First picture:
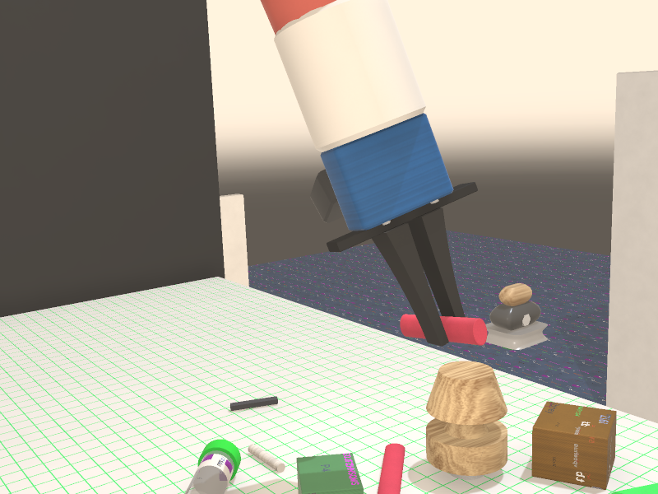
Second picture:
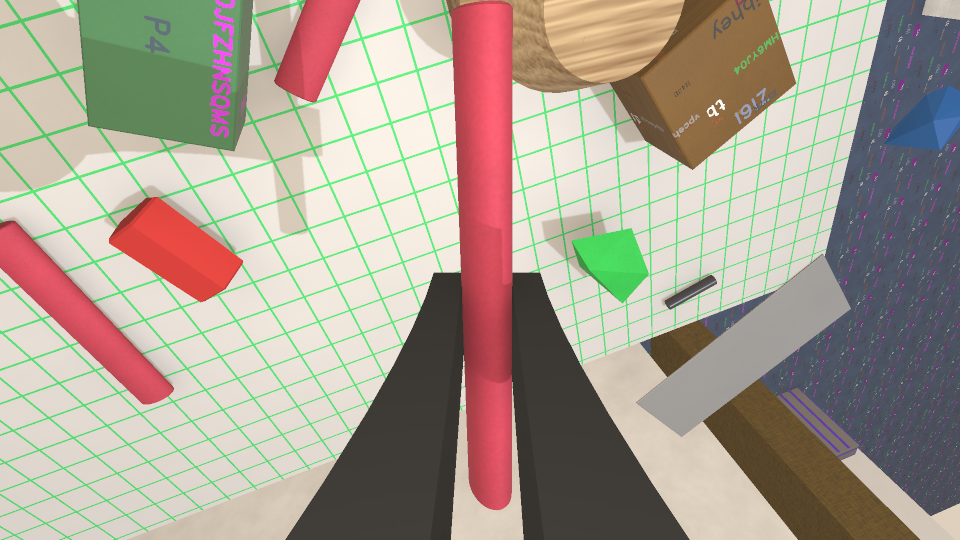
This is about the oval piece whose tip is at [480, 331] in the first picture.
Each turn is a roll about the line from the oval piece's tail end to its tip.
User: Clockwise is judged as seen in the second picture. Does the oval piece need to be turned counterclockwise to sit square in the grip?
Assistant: No
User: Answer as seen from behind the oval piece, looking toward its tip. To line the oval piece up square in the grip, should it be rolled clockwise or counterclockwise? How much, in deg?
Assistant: Clockwise, 16 degrees
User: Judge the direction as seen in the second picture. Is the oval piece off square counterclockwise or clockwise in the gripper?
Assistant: Counterclockwise
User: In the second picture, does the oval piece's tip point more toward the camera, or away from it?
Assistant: Away
